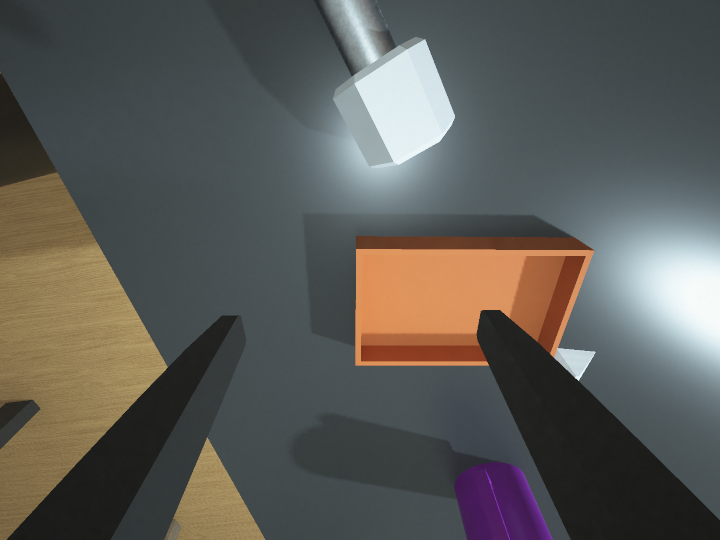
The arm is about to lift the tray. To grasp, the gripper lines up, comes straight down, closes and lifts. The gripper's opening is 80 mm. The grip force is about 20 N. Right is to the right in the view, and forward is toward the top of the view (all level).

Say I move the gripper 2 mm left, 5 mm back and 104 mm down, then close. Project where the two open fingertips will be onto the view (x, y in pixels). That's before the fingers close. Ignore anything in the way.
(292, 230) and (420, 227)

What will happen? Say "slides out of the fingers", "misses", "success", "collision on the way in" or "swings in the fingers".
misses

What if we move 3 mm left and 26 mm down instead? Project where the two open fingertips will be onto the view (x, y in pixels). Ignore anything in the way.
(255, 288) and (450, 283)

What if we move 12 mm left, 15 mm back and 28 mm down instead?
(240, 314) and (424, 310)

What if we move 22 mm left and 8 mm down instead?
(189, 314) and (410, 309)

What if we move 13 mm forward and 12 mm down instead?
(247, 277) and (474, 272)

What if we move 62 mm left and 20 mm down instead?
(100, 296) and (303, 292)

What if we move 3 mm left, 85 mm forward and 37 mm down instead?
(224, 41) and (475, 36)

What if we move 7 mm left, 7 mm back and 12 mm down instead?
(238, 321) and (447, 317)

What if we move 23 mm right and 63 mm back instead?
(321, 444) and (507, 440)
